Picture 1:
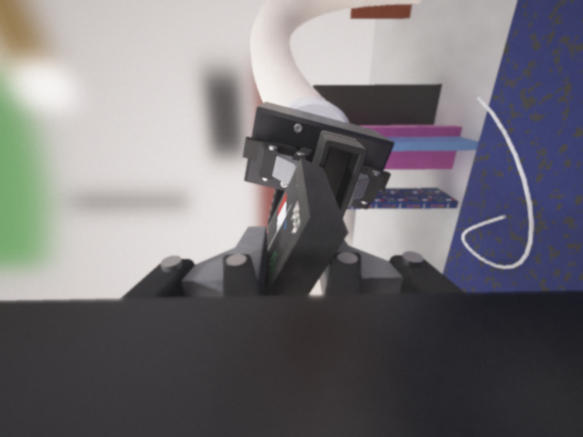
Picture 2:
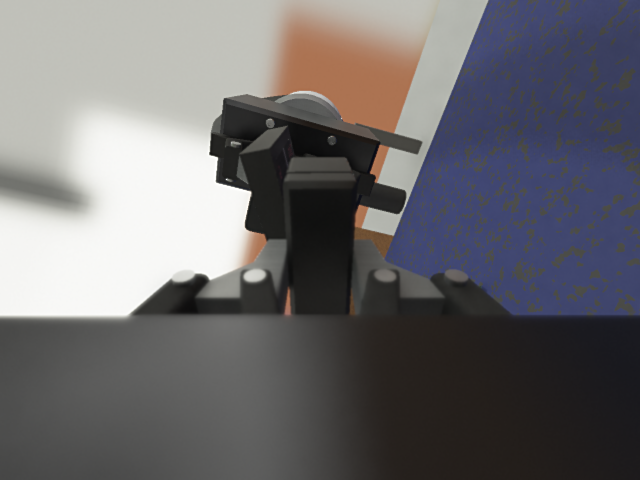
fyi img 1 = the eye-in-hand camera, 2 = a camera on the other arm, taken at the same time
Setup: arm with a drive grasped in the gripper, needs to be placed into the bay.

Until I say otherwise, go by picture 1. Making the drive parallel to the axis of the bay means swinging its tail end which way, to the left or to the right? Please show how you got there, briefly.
Leading end at (289, 208)
50 mm back along its center line: (289, 290)
If it were straight, that would be at (282, 289)
The difference has a component of 6.6 px to the right
At about 3.93 px/mm, that's 6.6 / 3.93 = 1.7 mm
Its tail end leans asin(1.7 / 50) = 2° that way, so its leading end points to the left
So: Left

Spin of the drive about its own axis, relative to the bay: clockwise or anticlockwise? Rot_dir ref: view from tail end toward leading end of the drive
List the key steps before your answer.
Across its leading end, its midline runs from (278, 204) to (299, 213)
Matched to the bay, that would run from (277, 206) to (300, 211)
So it's rolled about 11° clockwise
So: Clockwise

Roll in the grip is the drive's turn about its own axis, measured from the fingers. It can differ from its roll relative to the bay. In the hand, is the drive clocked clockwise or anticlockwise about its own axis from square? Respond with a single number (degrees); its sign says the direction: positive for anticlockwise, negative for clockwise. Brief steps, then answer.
Across its leading end, its midline runs from (278, 204) to (299, 213)
Square in the fingers, that would run from (277, 209) to (300, 208)
So it's rolled about 26° clockwise
So: -26

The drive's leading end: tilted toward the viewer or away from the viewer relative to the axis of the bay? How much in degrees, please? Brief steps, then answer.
Leading end at (289, 208)
50 mm back along its center line: (289, 290)
If it were straight, that would be at (282, 289)
The difference has a component of 1.4 px away from the viewer
At about 3.1 px/mm, that's 1.4 / 3.1 = 0.5 mm
Its tail end leans asin(0.5 / 50) = 1° that way, so its leading end points toward the viewer
So: Toward, 1 degree

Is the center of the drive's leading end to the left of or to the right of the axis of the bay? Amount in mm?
Left, 16.4 mm
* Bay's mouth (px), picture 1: (327, 203)
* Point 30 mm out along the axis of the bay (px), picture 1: (336, 239)
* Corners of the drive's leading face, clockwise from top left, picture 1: (300, 157), (323, 168), (279, 252), (259, 244)
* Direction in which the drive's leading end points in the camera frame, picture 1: [-0.01, -0.45, 0.89]
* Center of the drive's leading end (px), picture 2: (272, 214)
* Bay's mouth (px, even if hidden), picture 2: (318, 232)
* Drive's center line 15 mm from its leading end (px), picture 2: (278, 199)
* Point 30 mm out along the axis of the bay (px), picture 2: (317, 200)
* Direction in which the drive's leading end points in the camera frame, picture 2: [-0.02, 0.47, -0.88]
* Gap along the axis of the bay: 2.9 mm
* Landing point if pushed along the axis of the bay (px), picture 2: (271, 218)
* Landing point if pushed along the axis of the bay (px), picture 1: (289, 206)
